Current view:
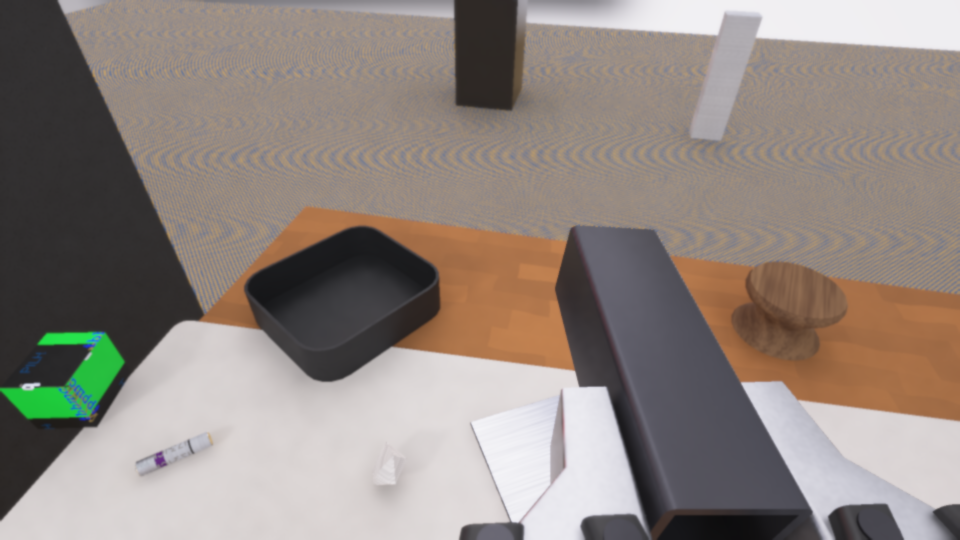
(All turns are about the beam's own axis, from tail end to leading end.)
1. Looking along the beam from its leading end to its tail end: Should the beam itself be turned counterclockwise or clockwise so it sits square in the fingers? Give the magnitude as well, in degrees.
Clockwise, 5 degrees
